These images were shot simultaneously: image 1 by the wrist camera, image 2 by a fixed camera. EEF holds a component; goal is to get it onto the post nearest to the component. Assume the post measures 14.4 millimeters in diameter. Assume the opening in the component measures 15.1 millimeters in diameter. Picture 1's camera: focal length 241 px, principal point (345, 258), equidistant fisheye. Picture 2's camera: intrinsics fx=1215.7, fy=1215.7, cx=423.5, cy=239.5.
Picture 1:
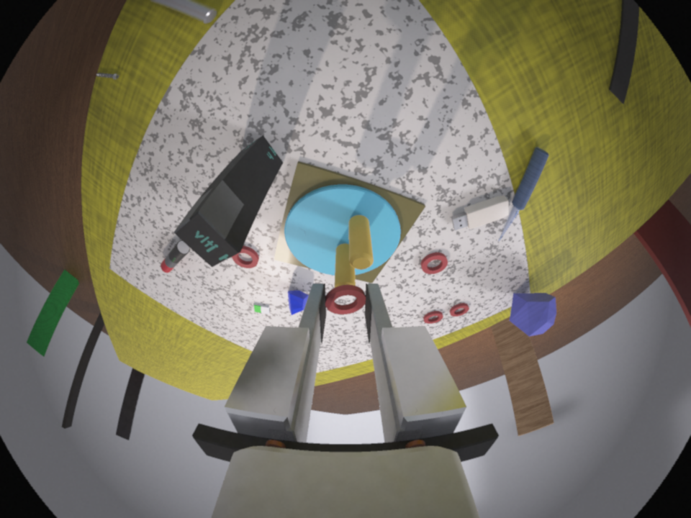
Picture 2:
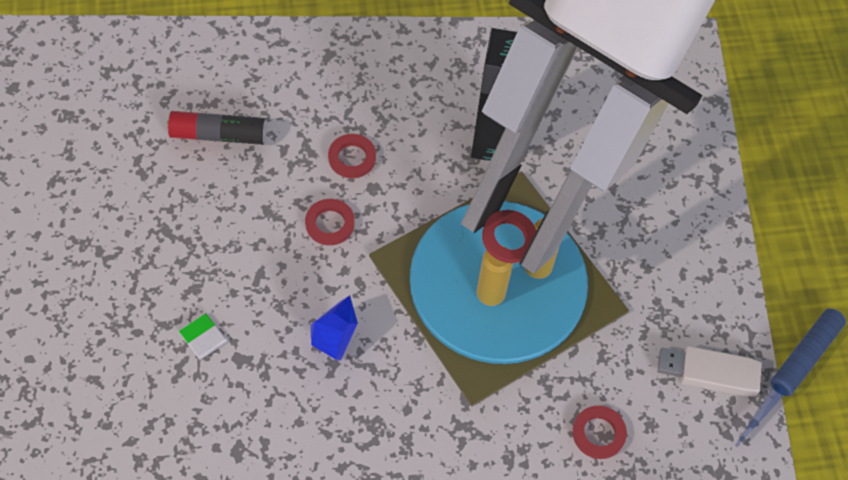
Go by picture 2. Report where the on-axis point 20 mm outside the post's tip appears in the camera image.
(503, 236)
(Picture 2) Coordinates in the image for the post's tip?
(498, 256)
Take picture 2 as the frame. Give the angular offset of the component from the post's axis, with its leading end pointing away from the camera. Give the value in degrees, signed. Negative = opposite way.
0.5
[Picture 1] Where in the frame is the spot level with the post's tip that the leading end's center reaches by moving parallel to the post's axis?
(345, 285)
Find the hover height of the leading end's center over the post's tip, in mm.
10 mm
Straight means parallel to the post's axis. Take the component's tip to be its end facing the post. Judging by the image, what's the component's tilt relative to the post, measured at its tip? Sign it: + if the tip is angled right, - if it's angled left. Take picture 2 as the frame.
-8.0°
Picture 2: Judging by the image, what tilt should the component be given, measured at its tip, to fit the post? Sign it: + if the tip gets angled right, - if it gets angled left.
8.0°
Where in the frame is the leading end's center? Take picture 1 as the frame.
(345, 297)
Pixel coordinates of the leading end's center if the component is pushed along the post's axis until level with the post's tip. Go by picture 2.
(506, 248)
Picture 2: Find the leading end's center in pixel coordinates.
(508, 238)
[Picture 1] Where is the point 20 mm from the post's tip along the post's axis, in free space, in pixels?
(344, 316)
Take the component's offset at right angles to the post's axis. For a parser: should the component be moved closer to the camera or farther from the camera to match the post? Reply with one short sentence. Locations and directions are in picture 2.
It should be moved closer to the camera.
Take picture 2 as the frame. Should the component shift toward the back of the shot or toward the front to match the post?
Toward the front
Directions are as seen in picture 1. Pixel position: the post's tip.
(344, 290)
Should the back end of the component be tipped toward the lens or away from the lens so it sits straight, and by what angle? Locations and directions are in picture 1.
Away from the lens, 2.9°
